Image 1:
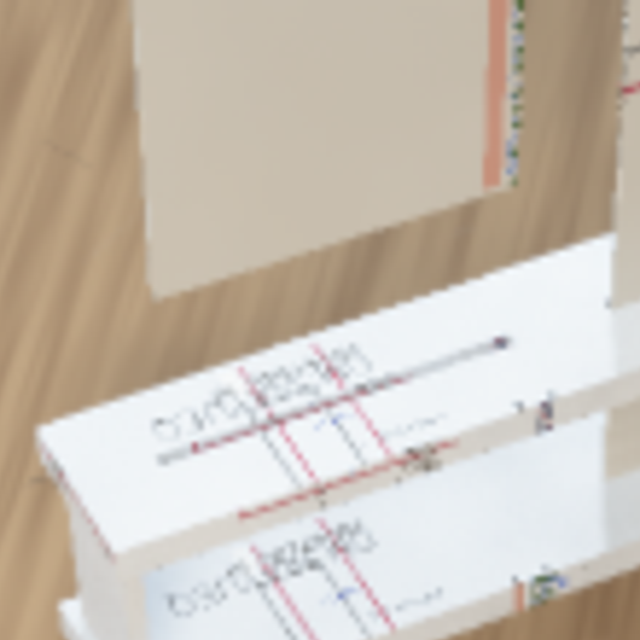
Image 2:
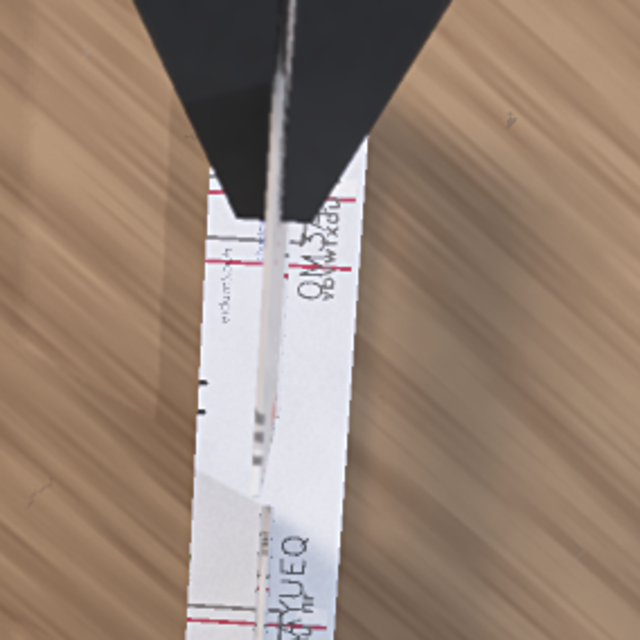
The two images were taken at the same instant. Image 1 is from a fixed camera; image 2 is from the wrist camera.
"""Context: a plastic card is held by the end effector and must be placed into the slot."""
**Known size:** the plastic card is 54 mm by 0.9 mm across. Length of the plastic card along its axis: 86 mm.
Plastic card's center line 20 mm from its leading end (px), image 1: (335, 118)
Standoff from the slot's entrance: 0.028 m
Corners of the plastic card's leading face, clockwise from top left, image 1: (160, 295), (504, 185), (507, 189), (163, 299)
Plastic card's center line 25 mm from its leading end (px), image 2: (280, 235)
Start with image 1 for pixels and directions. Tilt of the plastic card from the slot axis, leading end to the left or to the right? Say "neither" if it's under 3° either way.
neither
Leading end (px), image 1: (336, 241)
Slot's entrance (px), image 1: (337, 399)
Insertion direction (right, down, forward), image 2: [0.02, -0.15, 0.99]
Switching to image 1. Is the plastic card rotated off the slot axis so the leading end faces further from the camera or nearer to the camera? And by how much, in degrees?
0°
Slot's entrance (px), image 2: (282, 254)
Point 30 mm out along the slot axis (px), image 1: (331, 228)
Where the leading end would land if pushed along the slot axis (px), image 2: (282, 258)
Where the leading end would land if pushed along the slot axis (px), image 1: (341, 397)
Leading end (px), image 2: (282, 246)
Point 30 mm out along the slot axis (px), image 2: (283, 241)
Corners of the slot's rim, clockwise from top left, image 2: (286, 86), (299, 87), (279, 417), (266, 416)
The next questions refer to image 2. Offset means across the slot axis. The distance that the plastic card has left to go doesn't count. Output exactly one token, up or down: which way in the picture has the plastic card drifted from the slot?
down
